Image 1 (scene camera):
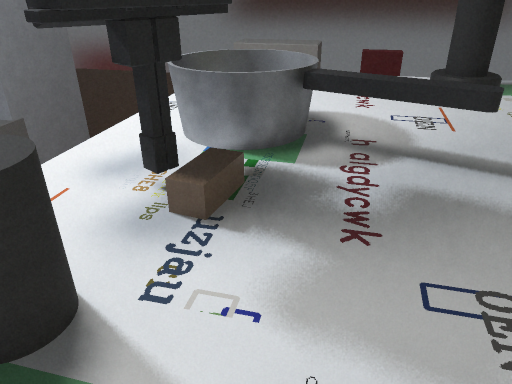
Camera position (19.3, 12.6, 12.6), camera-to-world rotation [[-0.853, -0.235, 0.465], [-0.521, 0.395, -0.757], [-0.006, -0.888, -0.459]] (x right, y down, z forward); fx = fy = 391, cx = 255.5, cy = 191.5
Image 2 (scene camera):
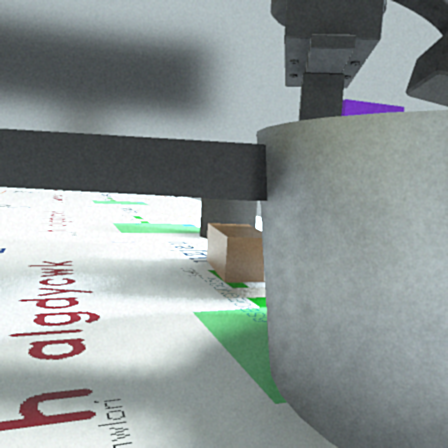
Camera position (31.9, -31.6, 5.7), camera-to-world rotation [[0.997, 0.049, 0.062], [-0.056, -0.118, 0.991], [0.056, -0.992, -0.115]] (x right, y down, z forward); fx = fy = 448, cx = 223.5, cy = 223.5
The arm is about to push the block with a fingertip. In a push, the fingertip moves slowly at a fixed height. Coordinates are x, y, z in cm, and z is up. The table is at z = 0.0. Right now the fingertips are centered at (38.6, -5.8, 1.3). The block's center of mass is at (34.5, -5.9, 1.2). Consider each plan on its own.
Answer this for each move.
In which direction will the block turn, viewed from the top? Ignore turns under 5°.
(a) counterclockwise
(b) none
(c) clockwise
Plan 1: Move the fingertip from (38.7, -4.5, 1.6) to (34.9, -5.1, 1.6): a
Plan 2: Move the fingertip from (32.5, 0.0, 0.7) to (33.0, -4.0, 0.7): a
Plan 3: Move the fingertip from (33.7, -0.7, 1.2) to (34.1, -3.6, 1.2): b
